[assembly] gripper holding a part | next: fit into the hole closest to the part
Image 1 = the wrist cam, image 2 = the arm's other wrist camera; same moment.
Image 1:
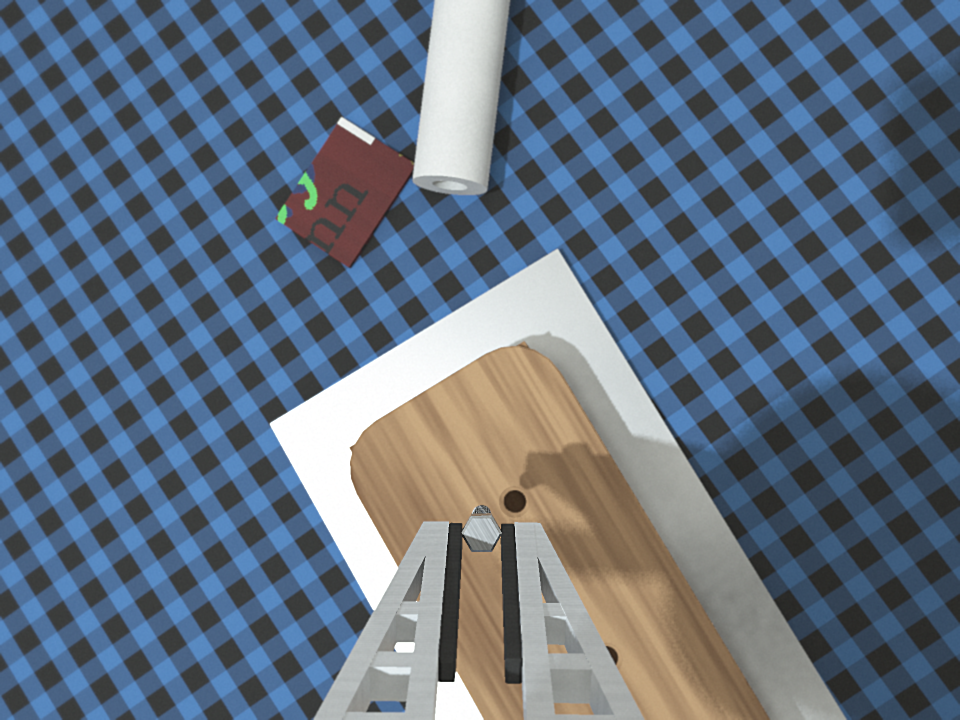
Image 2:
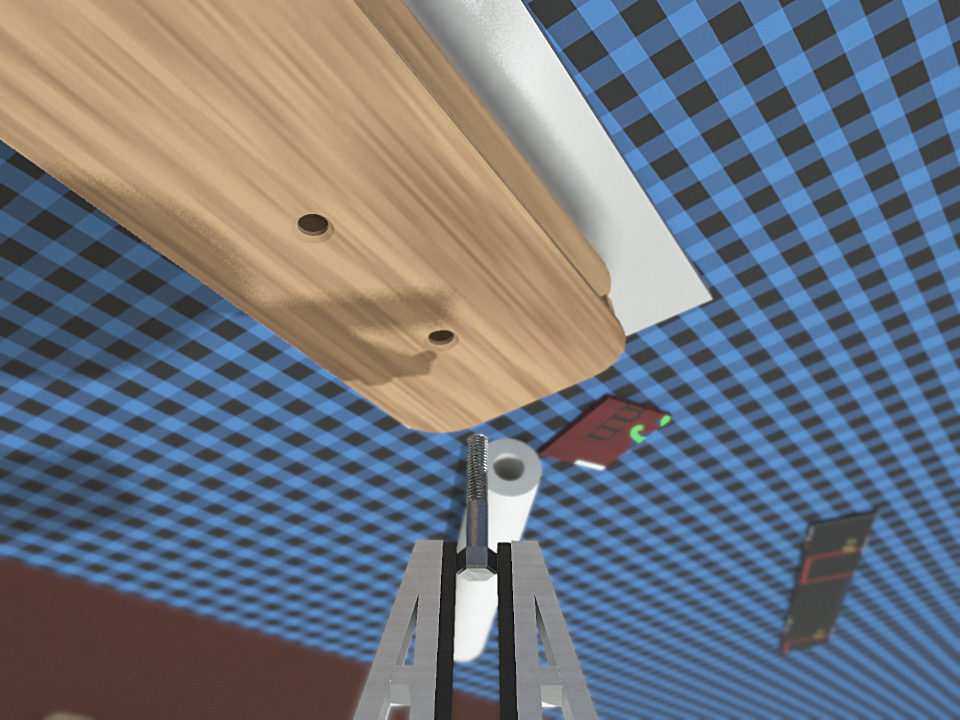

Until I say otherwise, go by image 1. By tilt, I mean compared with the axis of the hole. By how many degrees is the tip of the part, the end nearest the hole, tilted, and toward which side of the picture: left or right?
7° to the left
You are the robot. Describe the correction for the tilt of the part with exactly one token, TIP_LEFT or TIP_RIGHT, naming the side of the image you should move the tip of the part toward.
TIP_RIGHT
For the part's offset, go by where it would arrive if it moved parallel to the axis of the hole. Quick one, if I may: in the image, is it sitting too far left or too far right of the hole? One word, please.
left
